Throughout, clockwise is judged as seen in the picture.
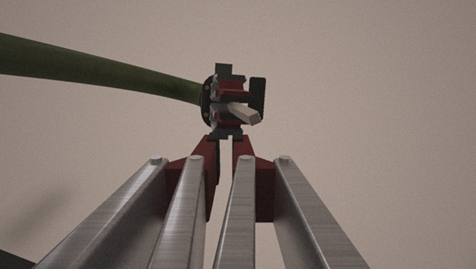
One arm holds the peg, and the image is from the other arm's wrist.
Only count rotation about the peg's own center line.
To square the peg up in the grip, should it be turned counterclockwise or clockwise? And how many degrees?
Clockwise, 26°

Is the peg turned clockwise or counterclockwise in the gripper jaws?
Counterclockwise
